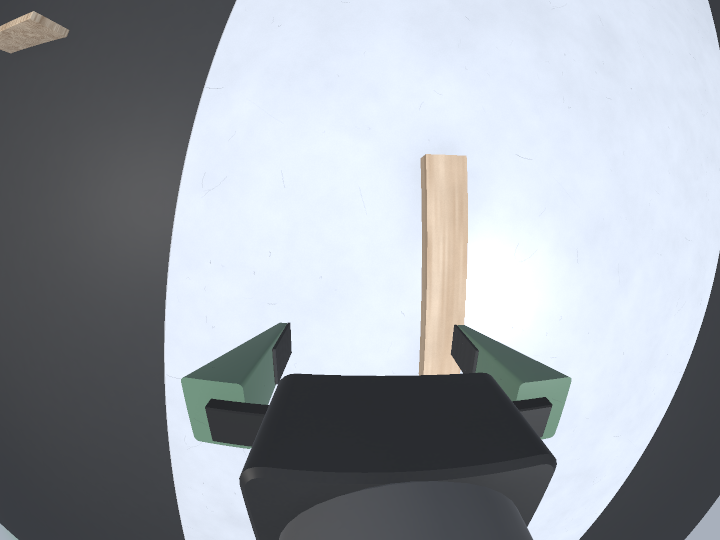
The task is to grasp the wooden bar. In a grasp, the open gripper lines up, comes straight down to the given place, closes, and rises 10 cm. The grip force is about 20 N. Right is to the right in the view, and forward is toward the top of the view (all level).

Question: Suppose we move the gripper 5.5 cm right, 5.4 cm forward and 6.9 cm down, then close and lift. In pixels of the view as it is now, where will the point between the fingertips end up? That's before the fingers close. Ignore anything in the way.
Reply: [448, 225]

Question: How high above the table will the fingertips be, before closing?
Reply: 0.7 cm

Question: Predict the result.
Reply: It's held firmly, and lifts cleanly.
